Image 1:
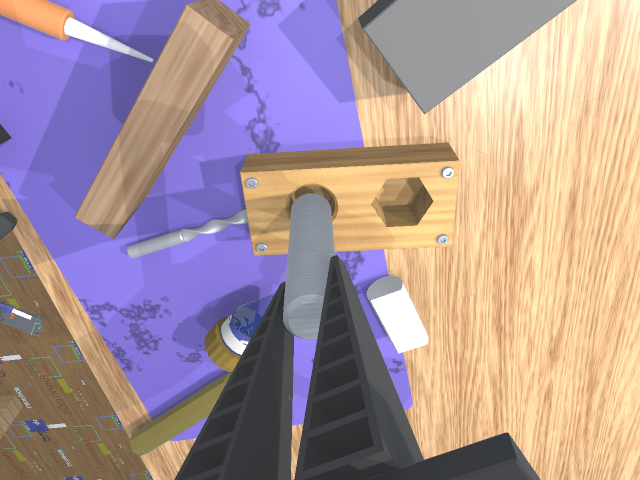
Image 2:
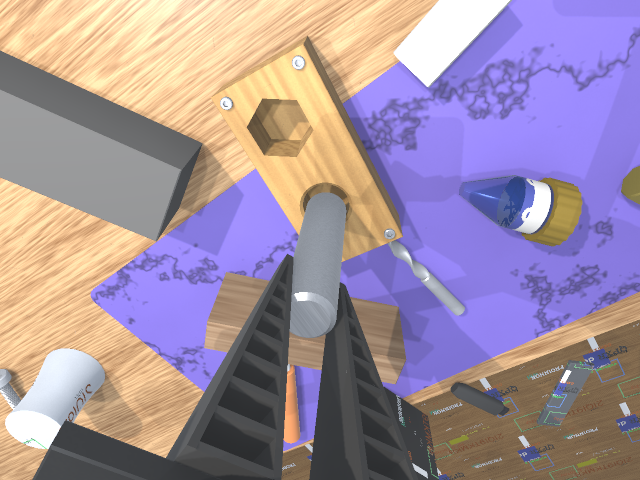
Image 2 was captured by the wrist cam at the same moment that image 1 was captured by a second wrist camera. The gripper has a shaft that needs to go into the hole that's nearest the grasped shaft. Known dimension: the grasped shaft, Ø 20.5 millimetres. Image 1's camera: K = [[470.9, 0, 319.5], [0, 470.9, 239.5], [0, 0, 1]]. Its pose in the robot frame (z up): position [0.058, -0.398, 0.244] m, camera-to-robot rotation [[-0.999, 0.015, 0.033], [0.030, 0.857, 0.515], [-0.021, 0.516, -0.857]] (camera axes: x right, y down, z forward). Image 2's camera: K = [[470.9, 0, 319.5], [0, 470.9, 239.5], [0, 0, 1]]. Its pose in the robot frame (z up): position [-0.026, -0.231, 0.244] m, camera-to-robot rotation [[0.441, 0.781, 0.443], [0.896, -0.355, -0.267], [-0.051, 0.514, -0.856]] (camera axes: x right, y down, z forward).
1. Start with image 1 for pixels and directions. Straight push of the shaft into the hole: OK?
Not yet. Swing the shaft's tail end 2 deg to the left, pivoting on its tip. Then push it straight in.
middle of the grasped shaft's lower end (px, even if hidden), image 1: (311, 209)
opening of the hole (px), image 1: (311, 207)
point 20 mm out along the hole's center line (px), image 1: (310, 226)
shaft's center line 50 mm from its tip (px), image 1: (311, 261)
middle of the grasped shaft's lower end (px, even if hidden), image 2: (326, 209)
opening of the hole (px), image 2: (326, 206)
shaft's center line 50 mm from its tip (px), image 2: (317, 260)
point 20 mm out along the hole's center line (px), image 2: (324, 225)
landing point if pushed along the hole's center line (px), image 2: (326, 207)
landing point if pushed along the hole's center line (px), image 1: (311, 207)
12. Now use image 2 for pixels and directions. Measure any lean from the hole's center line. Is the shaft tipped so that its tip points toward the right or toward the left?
Its tip points toward the right.
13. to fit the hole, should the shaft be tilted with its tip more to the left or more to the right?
left
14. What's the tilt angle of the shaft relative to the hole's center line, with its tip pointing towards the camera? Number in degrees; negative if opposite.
-1
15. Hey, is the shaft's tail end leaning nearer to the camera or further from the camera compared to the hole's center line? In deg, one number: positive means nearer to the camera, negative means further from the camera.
1
